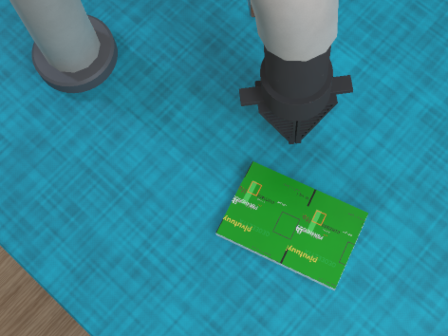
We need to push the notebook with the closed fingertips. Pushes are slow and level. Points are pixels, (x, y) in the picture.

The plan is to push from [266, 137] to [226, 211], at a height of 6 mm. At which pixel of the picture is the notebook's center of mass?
[292, 224]

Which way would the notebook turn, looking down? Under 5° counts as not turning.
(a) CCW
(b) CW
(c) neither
a
